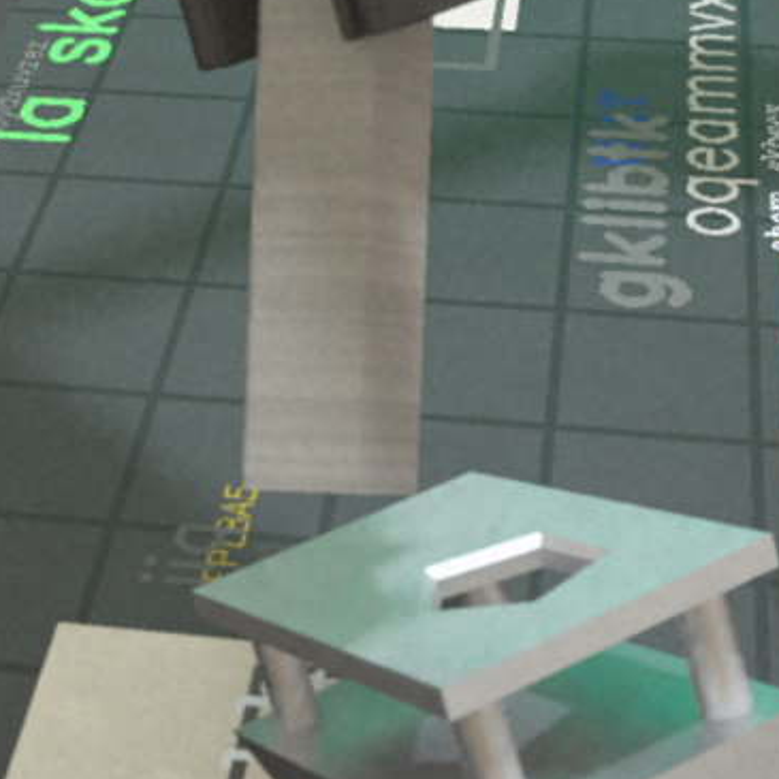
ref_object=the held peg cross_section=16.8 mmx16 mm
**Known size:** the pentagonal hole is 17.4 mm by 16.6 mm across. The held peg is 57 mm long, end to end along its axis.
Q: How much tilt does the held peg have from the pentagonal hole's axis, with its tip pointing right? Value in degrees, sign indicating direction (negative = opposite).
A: -17

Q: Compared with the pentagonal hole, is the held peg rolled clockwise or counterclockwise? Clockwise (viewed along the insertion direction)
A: Counterclockwise

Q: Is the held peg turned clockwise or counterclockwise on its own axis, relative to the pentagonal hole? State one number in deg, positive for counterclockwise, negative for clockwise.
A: 13

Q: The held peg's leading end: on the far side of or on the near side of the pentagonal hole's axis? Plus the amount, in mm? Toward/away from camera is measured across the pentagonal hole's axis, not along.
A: Near side, 6.7 mm

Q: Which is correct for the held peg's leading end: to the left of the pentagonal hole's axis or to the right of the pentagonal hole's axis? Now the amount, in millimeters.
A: Left, 14.6 mm

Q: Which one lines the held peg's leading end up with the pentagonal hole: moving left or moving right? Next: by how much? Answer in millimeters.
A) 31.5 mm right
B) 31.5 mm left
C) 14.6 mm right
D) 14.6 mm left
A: C

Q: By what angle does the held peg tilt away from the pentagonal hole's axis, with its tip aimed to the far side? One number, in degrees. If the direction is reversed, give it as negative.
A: -15

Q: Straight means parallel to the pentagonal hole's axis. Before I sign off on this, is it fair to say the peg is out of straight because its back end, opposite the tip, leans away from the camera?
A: Yes
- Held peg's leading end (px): (321, 490)
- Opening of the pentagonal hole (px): (504, 572)
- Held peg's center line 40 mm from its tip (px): (337, 57)
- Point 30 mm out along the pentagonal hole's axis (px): (426, 275)
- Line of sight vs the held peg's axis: 89°
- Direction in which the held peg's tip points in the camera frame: [-0.04, 1.00, 0.00]
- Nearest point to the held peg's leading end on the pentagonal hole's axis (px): (467, 432)
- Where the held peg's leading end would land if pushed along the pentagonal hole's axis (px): (361, 634)
